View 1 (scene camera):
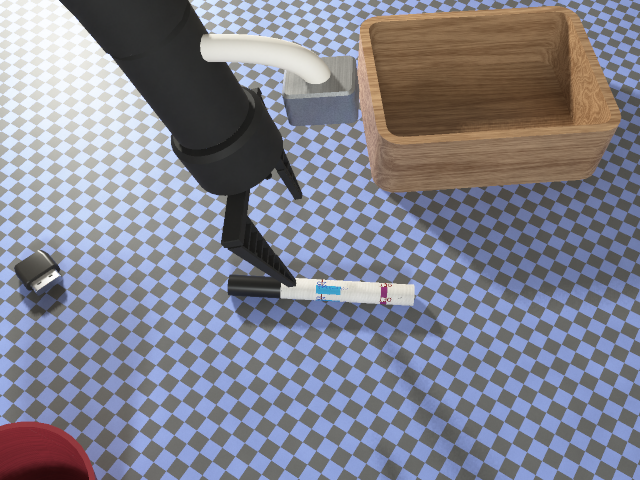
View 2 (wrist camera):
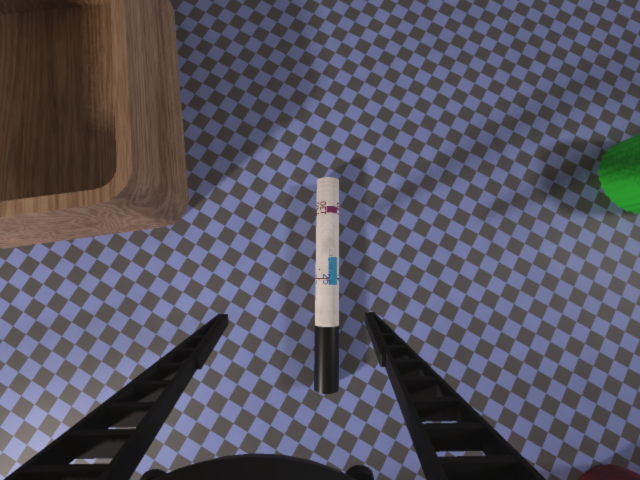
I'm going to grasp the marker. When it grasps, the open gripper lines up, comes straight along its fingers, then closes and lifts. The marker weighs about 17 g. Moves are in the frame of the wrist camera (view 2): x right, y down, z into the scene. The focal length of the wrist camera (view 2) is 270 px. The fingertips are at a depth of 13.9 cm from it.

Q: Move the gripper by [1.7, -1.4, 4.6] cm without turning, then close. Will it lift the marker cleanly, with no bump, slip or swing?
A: Yes.

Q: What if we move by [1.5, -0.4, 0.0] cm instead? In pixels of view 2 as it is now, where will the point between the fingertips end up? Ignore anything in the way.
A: [326, 309]

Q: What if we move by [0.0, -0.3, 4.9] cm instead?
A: [302, 293]

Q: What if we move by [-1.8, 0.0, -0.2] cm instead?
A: [261, 319]
